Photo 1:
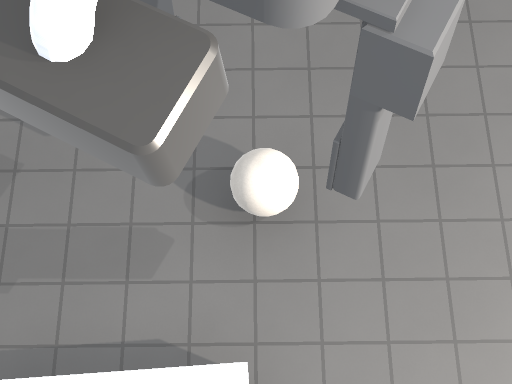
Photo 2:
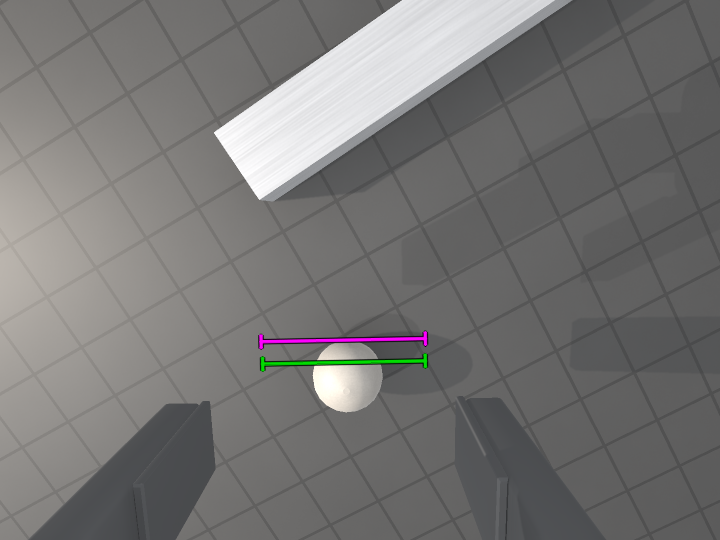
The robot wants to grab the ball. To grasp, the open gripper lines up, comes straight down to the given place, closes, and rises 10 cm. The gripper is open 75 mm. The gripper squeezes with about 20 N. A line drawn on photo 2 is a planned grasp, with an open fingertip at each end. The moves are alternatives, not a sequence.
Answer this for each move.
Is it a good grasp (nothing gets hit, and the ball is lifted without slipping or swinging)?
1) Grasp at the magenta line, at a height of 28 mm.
No
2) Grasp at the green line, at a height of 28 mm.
No
